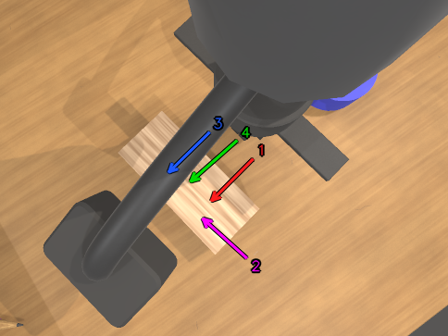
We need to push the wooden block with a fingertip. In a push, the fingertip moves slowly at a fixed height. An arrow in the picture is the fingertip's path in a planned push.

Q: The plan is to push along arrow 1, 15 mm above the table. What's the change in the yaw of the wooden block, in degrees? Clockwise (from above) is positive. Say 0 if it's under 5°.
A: 23
